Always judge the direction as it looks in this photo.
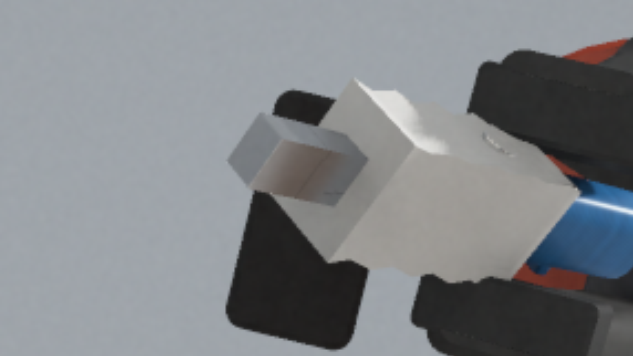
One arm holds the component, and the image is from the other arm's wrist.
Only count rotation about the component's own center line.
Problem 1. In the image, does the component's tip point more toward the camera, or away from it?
Toward

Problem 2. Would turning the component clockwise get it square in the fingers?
No

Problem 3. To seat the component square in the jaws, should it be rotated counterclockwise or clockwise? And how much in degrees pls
Counterclockwise, 27.8 degrees
